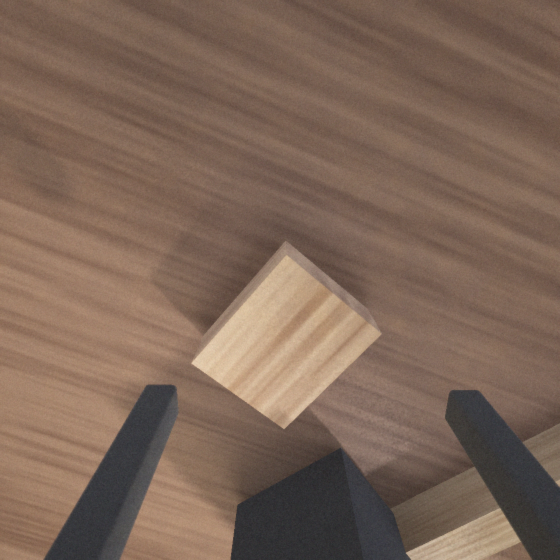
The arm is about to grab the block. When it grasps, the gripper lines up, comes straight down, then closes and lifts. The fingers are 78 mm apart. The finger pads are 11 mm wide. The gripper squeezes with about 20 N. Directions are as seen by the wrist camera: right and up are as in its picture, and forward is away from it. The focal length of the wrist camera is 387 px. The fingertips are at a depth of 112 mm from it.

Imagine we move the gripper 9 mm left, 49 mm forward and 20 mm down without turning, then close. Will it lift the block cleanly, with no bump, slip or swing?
No

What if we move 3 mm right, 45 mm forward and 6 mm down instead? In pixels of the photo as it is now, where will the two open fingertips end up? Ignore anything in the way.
(213, 379) and (405, 382)

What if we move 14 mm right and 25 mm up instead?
(227, 314) and (495, 318)

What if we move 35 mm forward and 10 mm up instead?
(202, 346) and (406, 349)

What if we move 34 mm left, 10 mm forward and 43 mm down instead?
(79, 524) and (325, 529)

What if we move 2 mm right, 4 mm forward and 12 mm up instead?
(187, 356) and (446, 361)

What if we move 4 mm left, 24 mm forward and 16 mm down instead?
(183, 425) and (404, 429)
